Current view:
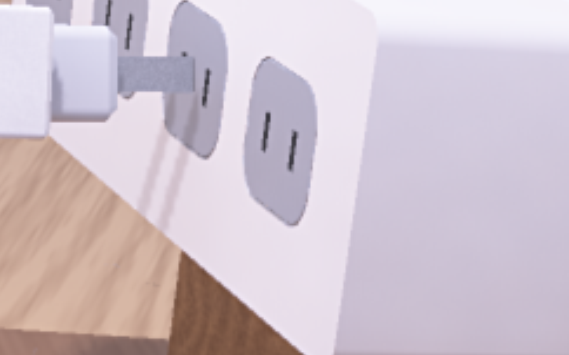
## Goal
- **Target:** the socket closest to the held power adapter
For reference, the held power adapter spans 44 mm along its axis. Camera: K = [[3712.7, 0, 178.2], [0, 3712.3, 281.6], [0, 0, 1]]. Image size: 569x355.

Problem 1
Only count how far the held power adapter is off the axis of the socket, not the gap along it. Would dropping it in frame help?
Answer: Yes
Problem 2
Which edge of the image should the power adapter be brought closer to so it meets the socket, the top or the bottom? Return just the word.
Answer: bottom
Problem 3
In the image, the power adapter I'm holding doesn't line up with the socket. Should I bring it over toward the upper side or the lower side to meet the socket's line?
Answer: lower
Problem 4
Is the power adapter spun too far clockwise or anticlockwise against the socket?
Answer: anticlockwise
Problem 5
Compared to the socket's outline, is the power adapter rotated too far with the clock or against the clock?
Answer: against
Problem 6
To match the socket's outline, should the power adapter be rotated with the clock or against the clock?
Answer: with
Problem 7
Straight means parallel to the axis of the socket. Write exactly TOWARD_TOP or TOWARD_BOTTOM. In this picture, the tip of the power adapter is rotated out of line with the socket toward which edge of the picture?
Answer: TOWARD_TOP
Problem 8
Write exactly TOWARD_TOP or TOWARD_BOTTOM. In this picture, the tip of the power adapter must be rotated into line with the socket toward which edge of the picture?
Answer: TOWARD_BOTTOM
